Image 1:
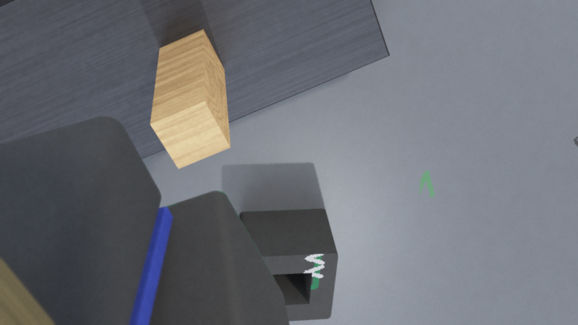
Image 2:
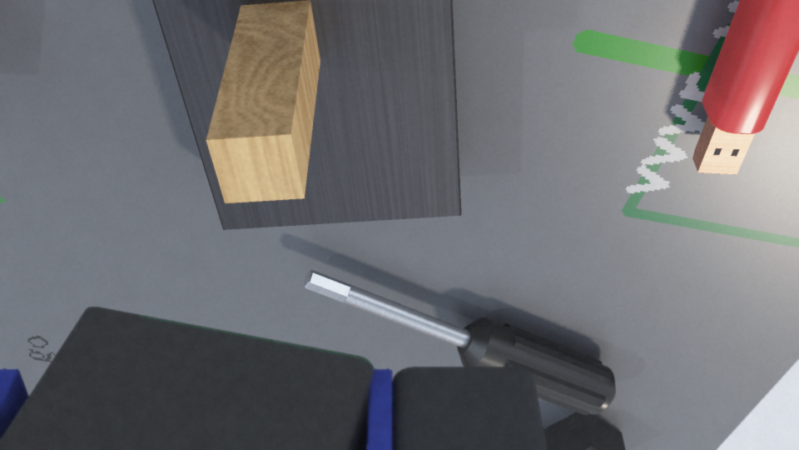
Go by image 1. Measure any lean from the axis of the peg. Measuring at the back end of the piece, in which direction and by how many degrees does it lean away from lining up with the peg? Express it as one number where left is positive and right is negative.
-6°
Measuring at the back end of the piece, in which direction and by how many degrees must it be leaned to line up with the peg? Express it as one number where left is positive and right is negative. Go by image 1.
+6°
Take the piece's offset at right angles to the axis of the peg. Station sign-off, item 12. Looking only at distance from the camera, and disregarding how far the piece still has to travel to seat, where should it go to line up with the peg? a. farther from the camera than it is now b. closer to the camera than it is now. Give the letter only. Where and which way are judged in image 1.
a
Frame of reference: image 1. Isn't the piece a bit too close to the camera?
Yes
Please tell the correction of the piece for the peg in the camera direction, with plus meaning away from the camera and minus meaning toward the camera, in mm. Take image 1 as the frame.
+2.5 mm
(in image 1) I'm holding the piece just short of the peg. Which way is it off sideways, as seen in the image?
Left.
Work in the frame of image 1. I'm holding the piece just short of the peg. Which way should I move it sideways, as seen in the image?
Right.
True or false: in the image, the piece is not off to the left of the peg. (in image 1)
False
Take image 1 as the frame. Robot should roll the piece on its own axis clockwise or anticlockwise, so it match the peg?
anticlockwise
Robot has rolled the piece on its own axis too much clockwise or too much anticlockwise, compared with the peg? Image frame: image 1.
clockwise
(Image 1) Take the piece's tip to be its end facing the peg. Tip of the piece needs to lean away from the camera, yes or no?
Yes
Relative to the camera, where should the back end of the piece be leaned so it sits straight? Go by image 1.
Toward the camera
